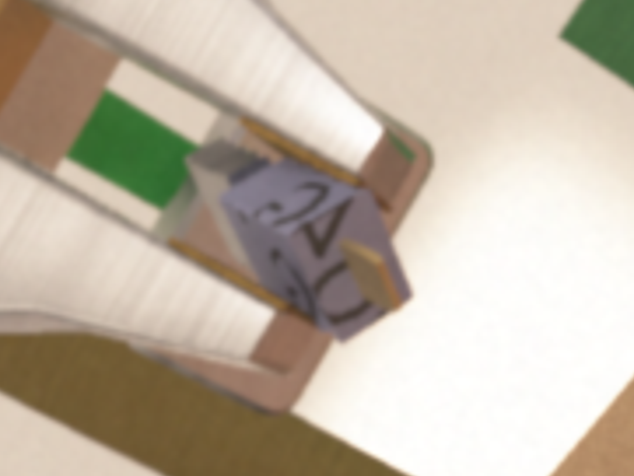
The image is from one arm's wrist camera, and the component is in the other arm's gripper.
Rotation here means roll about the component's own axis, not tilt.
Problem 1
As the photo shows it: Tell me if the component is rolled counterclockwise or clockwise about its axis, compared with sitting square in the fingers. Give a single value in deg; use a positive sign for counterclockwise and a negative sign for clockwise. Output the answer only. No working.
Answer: -31
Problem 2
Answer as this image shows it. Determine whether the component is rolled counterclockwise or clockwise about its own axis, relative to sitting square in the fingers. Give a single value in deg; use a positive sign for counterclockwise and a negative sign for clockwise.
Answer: -31
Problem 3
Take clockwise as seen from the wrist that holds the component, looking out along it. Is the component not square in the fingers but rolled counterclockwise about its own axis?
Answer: yes
